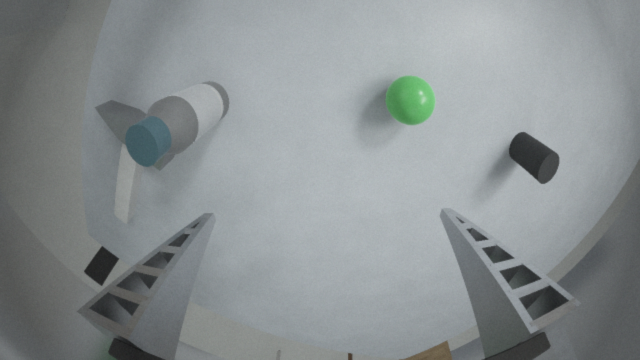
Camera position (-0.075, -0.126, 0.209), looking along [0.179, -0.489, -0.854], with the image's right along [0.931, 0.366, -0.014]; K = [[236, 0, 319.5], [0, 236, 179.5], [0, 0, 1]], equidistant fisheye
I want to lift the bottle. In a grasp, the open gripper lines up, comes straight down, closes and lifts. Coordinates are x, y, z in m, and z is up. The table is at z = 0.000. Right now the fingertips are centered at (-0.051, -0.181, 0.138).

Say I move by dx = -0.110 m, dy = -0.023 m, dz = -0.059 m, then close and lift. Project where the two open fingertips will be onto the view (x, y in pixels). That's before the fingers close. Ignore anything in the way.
(120, 138) and (222, 123)

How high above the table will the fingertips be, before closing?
0.079 m

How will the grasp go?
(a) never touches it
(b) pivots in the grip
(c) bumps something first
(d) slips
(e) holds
e

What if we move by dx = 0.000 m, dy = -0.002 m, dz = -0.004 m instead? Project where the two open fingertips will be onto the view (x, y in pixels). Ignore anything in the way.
(217, 215) and (434, 210)

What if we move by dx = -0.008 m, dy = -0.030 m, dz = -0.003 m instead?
(199, 248) and (389, 250)

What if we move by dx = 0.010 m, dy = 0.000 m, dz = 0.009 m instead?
(229, 239) and (463, 232)

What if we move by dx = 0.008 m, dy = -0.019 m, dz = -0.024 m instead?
(239, 217) and (413, 214)

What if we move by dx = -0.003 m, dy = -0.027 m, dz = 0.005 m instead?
(203, 258) and (404, 259)

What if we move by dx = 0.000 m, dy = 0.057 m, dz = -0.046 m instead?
(271, 69) and (457, 74)

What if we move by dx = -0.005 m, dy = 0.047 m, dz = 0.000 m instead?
(219, 107) and (495, 109)

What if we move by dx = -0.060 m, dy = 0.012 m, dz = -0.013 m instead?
(126, 139) and (320, 120)
